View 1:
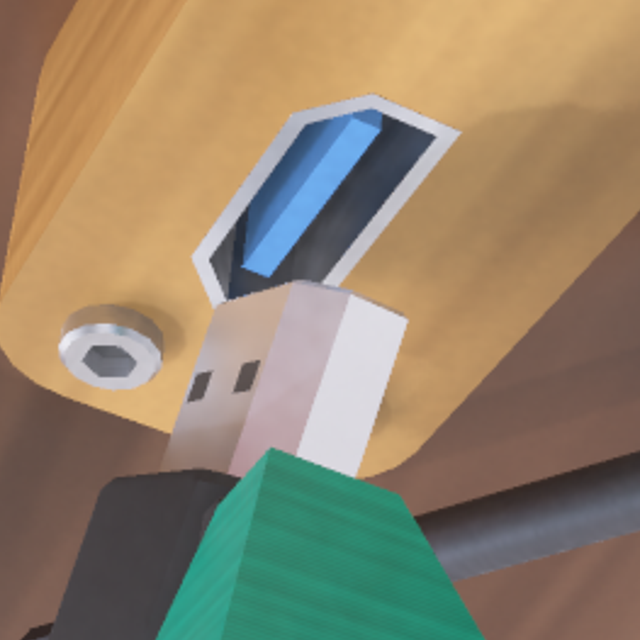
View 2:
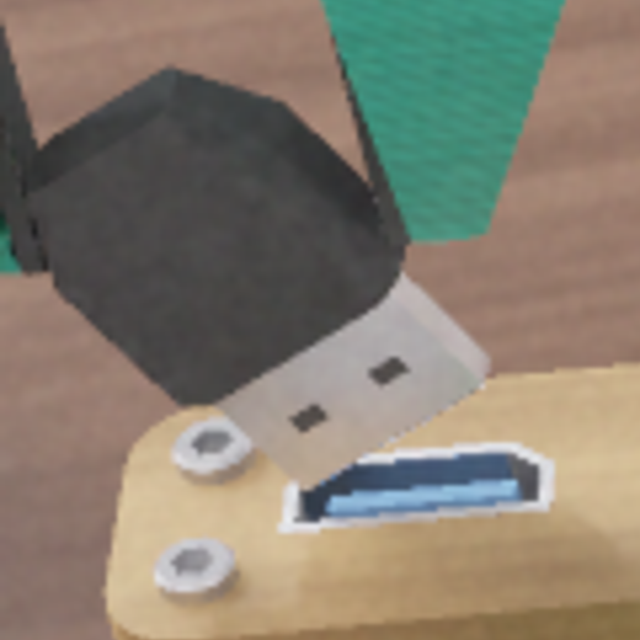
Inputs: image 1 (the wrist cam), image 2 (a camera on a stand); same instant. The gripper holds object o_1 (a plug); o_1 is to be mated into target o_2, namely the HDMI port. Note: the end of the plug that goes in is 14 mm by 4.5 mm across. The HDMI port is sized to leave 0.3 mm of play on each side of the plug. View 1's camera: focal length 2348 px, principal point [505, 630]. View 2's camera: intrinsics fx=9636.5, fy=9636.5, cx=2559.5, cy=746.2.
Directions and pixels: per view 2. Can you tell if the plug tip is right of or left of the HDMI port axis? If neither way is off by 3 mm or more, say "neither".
neither
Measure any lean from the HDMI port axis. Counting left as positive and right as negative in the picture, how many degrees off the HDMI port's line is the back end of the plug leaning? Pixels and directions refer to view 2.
28°
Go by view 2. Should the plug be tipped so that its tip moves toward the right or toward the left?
Its tip should move toward the left.
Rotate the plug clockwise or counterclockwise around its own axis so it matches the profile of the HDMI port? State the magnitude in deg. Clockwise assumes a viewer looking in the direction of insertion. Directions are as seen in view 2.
counterclockwise, 1 degree
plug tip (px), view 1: [301, 309]
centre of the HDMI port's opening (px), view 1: [307, 214]
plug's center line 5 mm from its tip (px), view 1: [264, 417]
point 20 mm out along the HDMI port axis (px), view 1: [272, 588]
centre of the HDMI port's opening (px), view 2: [419, 485]
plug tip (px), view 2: [401, 417]
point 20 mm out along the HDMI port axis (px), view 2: [351, 227]
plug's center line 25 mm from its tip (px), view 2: [113, 142]
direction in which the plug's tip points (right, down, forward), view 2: [0.54, 0.62, 0.56]
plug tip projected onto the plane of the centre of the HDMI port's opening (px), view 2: [419, 486]
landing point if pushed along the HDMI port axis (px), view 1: [309, 215]
